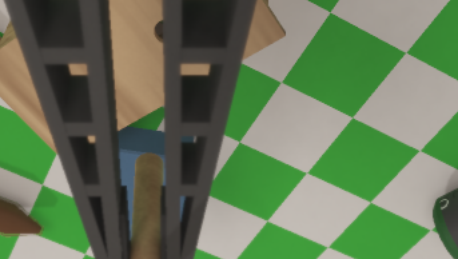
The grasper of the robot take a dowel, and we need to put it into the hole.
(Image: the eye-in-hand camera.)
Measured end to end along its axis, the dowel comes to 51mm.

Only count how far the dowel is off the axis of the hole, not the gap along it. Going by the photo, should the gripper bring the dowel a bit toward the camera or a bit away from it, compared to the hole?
A bit toward the camera, 11.6 mm.
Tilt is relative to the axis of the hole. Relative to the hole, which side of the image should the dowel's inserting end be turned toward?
Right
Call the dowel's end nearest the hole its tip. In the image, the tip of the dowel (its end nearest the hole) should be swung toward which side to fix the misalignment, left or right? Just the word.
right
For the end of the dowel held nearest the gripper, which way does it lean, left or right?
right
